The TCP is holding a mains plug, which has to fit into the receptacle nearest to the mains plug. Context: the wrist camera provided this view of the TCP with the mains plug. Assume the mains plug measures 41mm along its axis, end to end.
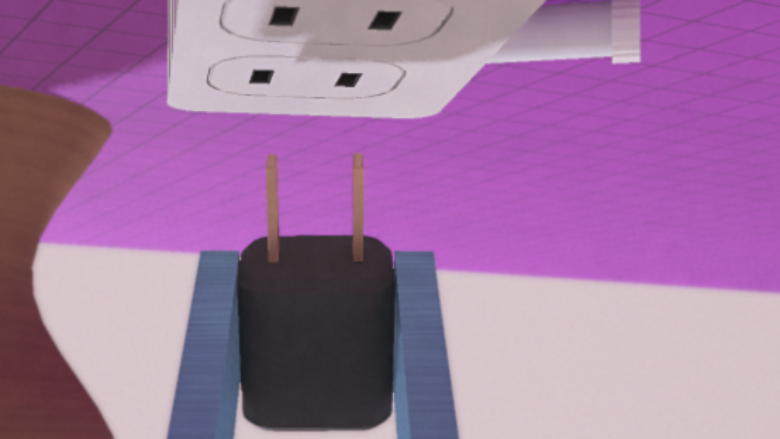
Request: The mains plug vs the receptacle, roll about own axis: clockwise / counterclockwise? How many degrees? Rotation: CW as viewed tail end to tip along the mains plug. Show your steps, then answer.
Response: Across its tip, its midline runs from (266, 160) to (363, 159)
Matched to the receptacle, that would run from (266, 162) to (362, 157)
So it's rolled about 8° counterclockwise
Answer: Counterclockwise, 8 deg
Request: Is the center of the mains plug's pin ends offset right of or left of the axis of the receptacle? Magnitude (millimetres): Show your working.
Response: Tip at (314, 159), receptacle at (305, 78)
Gap along the axis ≈ 11.5 mm
Pushed straight in, it lands at (315, 82)
Its miss has a component of 10.3 px right
Scale that way ≈ 6.84 px/mm
Offset = 10.3 / 6.84 = 1.5 mm
Answer: Right, 1.5 mm
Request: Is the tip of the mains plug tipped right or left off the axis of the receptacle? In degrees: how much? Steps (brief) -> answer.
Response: Tip at (314, 159)
30 mm back along its center line: (316, 343)
If it were straight, that would be at (313, 364)
The difference has a component of 3.5 px right
At about 6.65 px/mm, that's 3.5 / 6.65 = 0.5 mm
Its tail end leans asin(0.5 / 30) = 1° that way, so its tip points left
Answer: Left, 1 deg
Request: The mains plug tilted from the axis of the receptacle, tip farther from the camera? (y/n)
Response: No
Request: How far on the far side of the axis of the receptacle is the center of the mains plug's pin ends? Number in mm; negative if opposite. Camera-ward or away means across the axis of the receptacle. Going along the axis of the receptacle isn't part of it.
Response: +2.4
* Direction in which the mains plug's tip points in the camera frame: [-0.02, -0.90, -0.43]
